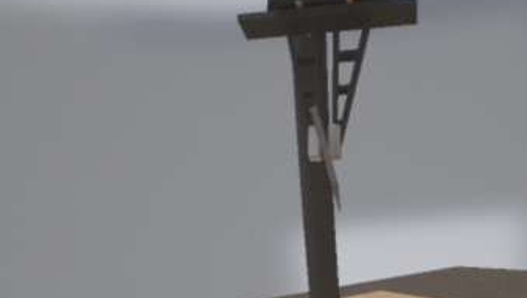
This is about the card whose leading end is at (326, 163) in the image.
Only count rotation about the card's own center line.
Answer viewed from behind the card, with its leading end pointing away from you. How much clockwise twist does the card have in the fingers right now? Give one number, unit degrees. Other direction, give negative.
11

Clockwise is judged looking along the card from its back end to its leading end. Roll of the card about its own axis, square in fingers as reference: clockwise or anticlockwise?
clockwise
